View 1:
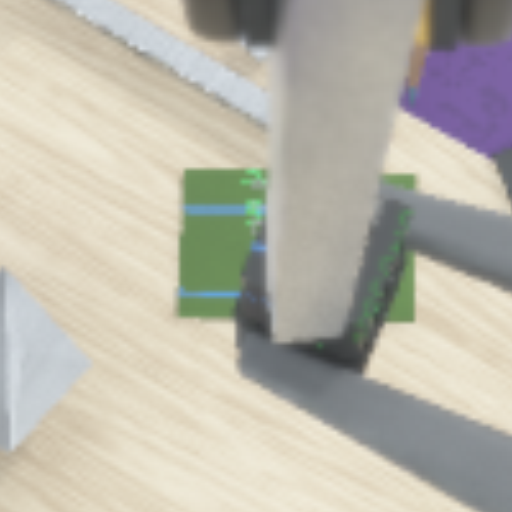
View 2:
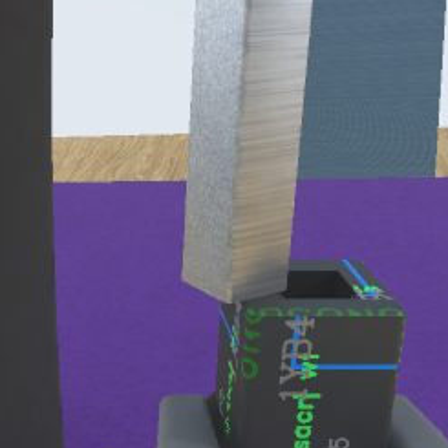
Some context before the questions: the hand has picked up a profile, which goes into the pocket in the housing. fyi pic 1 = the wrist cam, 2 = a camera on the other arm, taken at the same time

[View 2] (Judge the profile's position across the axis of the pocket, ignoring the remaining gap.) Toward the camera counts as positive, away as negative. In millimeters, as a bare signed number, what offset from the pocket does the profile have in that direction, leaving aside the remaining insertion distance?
2.8

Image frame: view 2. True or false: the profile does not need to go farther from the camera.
False

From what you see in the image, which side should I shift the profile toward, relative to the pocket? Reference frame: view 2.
The right

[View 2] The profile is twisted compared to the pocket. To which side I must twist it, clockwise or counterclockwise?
Clockwise

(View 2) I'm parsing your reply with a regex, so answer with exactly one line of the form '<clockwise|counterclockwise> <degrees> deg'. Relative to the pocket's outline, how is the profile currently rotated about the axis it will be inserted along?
counterclockwise 29 deg
